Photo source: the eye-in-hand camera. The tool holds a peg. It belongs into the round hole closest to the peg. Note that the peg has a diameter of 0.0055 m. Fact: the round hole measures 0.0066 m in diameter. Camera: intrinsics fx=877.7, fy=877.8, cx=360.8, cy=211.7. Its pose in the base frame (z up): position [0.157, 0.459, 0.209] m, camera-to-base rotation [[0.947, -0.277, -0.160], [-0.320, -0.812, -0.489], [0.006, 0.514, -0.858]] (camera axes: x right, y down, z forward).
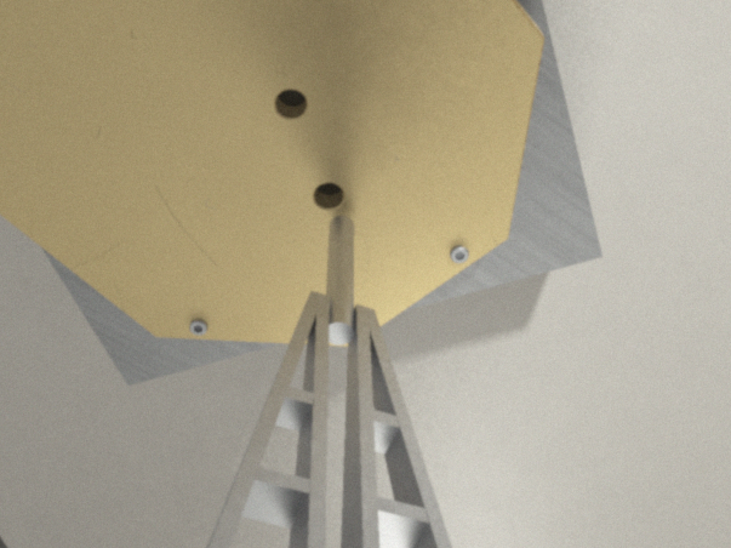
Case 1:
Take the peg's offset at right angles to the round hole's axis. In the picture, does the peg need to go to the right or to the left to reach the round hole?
It needs to go to the left.

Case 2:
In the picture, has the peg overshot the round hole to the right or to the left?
It has overshot to the right.

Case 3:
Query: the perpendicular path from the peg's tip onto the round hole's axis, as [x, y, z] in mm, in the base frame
[-0.9, 6.1, 0.0]

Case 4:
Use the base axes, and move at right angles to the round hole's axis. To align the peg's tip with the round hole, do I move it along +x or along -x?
-x

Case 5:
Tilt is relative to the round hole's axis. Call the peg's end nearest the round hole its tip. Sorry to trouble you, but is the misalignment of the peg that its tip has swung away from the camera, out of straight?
No

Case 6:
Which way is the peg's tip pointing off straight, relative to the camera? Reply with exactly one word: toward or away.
toward

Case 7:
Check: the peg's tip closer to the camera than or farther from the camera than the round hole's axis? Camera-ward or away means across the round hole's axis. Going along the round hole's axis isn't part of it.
Farther

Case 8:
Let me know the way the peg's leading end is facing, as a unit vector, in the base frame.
[0.01, 0.03, -1.00]

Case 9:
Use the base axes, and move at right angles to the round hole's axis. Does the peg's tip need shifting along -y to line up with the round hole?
No
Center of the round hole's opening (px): (328, 196)
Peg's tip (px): (341, 225)
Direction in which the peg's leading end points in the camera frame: [0.00, -0.54, 0.84]
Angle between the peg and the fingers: 0°
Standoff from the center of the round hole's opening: 3 mm
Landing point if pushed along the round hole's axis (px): (341, 217)
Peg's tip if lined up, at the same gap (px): (328, 204)
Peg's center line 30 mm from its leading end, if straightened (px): (339, 308)
